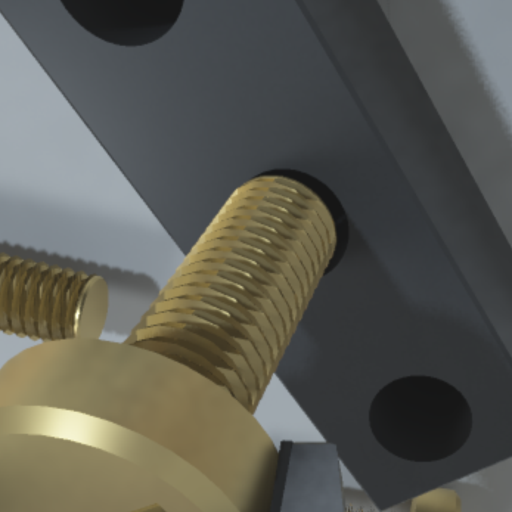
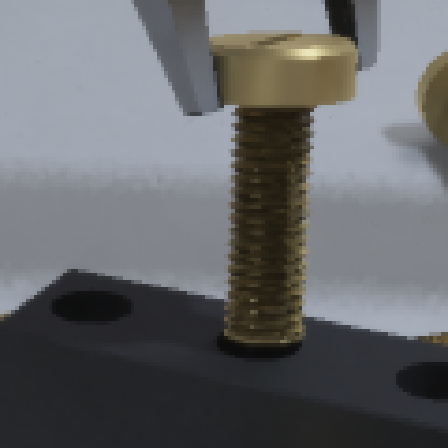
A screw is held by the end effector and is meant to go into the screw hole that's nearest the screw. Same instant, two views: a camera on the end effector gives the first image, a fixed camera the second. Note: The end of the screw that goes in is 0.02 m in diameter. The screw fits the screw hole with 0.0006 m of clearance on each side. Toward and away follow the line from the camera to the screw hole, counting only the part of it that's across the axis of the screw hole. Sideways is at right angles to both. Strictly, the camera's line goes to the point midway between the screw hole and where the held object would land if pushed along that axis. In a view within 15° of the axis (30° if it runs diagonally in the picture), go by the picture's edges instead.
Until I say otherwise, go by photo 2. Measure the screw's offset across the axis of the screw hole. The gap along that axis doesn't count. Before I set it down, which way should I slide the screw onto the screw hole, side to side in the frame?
Left
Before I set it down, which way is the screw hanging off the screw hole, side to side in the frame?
Right
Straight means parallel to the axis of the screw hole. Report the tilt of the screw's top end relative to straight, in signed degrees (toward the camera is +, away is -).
-11°
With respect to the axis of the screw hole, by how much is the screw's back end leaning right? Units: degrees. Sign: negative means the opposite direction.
0
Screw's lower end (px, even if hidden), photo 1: (283, 224)
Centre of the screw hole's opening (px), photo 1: (290, 227)
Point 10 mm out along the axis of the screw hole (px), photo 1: (278, 249)
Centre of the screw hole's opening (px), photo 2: (258, 342)
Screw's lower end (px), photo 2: (264, 336)
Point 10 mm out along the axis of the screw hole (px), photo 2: (260, 305)
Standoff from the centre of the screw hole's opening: 1.8 mm
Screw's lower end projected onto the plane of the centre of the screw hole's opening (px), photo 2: (263, 343)
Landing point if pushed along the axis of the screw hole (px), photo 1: (285, 221)
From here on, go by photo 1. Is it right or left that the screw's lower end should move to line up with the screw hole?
Right
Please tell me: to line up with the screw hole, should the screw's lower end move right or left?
Right
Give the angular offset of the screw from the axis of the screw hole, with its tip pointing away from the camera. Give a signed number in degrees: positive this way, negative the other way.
-11
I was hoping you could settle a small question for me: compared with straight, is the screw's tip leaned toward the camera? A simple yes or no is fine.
Yes
